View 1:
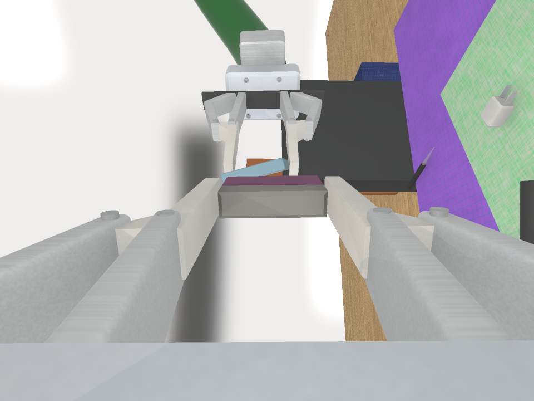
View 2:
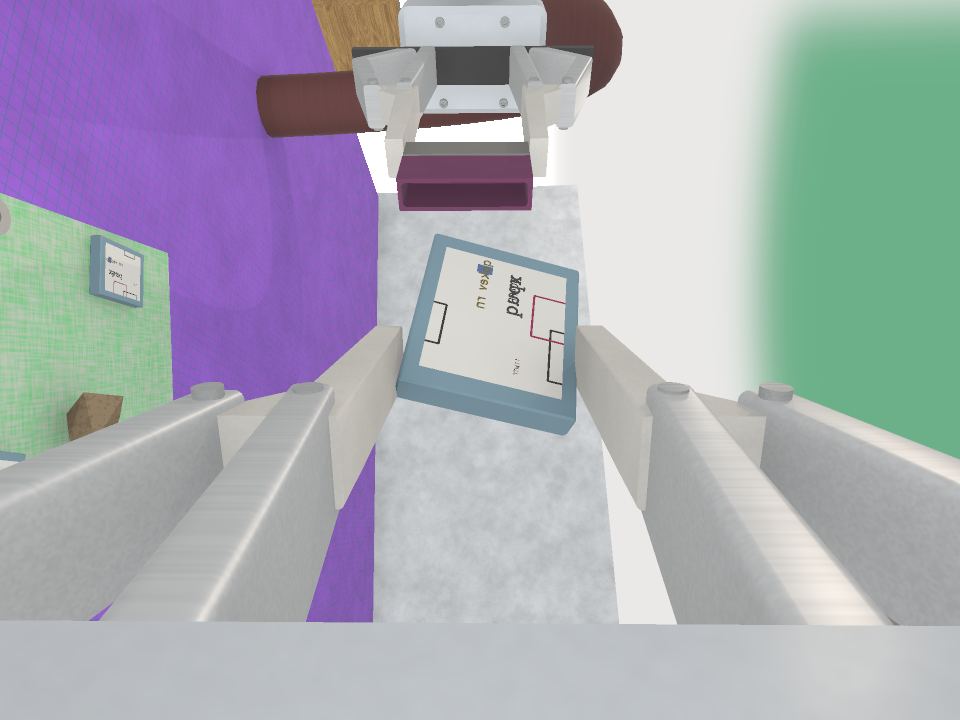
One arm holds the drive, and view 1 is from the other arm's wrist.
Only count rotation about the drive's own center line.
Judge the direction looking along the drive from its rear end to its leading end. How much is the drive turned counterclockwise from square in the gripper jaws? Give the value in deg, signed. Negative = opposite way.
-14
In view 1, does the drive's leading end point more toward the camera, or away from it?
toward
